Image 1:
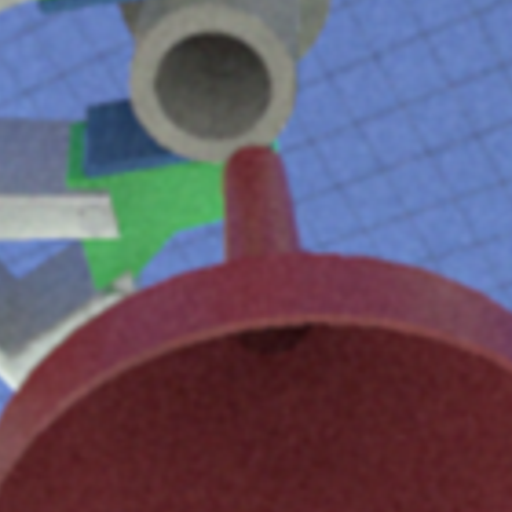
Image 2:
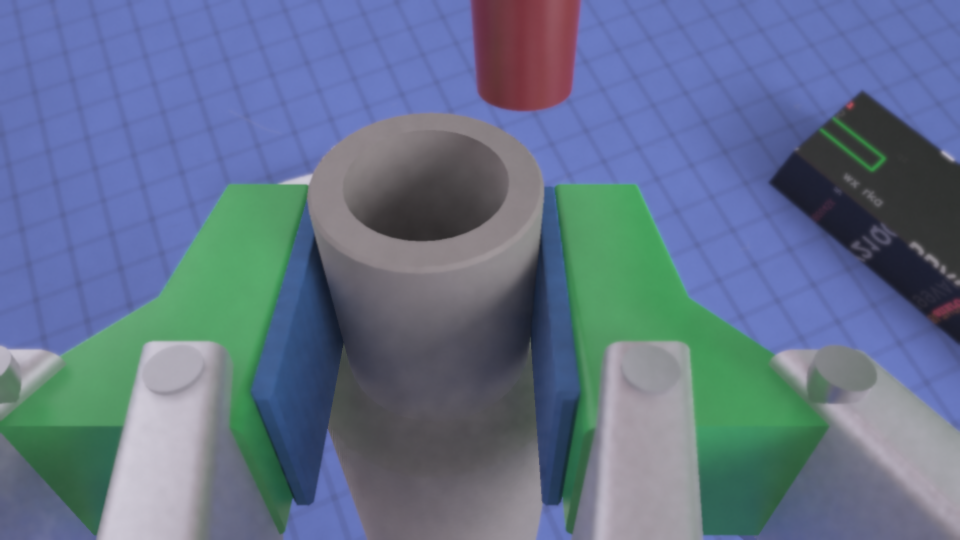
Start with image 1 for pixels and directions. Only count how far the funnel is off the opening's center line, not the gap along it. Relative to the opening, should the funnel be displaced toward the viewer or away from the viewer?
Toward the viewer
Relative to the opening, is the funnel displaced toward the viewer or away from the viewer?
Away from the viewer
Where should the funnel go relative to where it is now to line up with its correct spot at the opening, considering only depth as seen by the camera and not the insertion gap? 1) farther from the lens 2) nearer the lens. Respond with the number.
2
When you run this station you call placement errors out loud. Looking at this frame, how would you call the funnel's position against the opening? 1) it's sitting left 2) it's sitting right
2
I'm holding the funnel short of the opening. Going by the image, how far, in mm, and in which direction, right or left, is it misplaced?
7 mm, right
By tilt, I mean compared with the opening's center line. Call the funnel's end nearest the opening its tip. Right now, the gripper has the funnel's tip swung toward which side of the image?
Left
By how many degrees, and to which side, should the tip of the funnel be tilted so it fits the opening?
5° to the right
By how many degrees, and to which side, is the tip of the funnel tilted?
5° to the left
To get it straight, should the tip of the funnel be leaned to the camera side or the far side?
Lean it 3° to the camera side.
